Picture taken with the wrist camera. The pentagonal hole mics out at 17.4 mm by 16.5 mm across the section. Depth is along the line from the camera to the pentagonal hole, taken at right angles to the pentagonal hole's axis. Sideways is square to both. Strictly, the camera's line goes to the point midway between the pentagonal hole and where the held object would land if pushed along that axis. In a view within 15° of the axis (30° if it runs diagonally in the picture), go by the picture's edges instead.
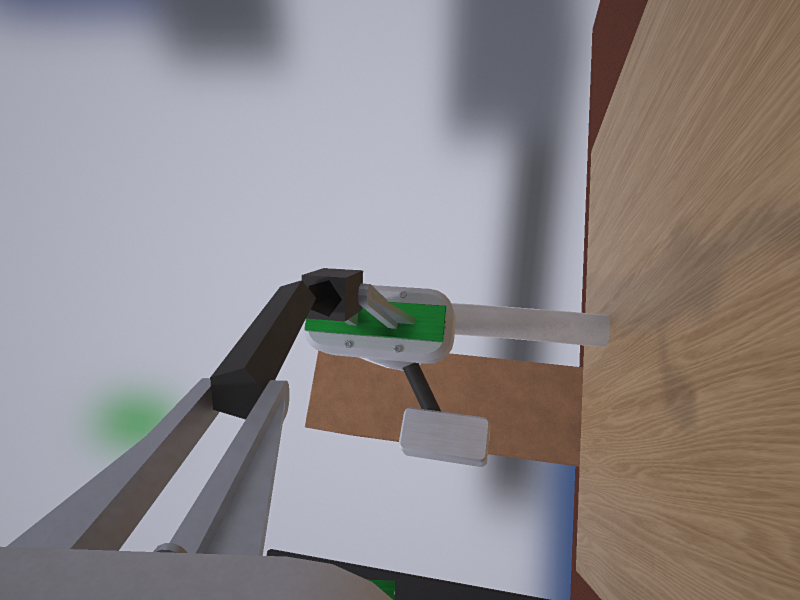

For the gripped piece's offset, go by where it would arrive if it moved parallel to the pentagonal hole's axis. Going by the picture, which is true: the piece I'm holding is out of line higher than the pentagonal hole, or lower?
higher
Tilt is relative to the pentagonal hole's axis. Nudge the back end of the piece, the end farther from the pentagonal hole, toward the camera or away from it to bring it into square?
Away from it
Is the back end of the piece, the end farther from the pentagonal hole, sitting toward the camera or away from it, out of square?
Toward the camera
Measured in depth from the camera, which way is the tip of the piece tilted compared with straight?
Away from the camera
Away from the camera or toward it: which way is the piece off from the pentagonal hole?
away
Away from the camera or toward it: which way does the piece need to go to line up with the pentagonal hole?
toward
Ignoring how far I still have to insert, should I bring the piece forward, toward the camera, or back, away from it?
I should bring it forward.
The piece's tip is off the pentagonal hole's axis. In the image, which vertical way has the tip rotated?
Up
